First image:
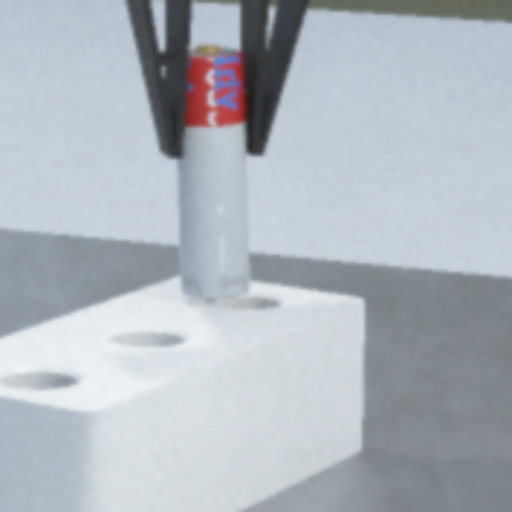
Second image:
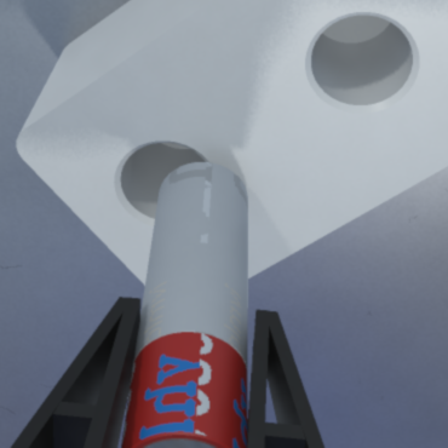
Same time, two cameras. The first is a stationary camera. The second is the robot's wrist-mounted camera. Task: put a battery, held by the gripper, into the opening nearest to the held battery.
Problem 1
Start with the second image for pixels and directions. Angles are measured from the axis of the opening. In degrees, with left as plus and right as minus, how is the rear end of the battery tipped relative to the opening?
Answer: -3°
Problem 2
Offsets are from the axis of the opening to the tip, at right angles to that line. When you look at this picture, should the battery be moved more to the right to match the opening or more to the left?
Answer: left
